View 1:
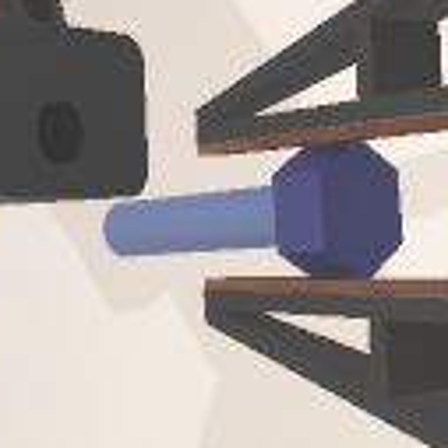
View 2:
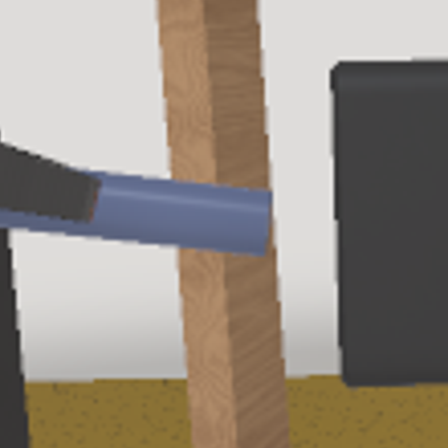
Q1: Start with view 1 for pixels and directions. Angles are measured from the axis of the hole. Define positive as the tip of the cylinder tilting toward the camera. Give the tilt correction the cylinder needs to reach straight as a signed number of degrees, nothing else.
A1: 8
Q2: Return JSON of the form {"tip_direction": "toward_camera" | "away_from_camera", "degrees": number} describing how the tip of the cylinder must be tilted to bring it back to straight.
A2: {"tip_direction": "toward_camera", "degrees": 8}
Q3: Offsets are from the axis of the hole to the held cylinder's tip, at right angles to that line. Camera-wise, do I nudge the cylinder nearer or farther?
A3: nearer
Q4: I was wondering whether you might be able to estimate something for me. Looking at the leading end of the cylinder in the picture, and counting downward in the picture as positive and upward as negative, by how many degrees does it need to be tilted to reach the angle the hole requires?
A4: -2°
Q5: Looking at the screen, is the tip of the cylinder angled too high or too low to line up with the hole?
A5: Too low
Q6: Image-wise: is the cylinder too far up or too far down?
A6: Too far down
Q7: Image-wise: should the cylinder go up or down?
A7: Up
